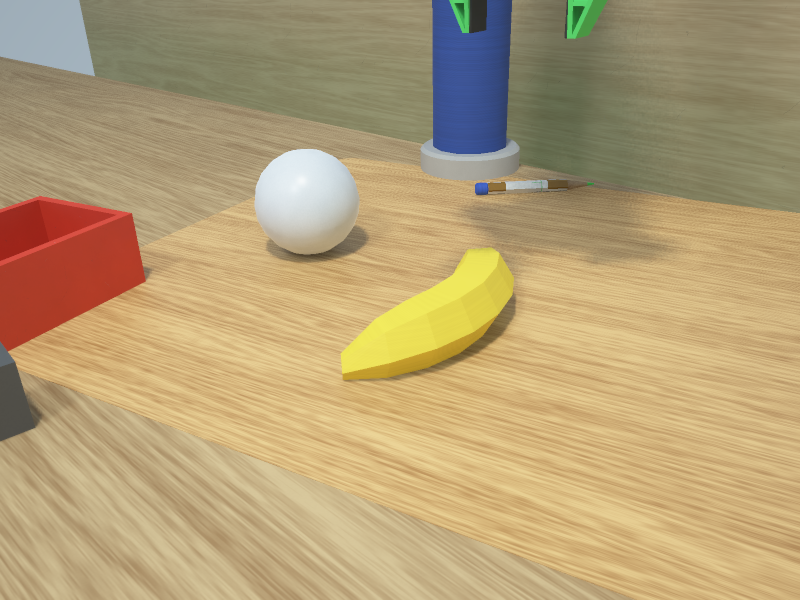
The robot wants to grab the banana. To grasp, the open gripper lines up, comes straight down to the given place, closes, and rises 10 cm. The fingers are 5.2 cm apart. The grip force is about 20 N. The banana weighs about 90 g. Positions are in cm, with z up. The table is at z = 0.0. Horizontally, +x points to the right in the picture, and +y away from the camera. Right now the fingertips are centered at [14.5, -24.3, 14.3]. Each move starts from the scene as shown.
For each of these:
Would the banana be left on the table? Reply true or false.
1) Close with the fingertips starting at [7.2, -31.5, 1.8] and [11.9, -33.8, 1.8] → true
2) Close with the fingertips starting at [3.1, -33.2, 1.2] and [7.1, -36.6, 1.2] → true
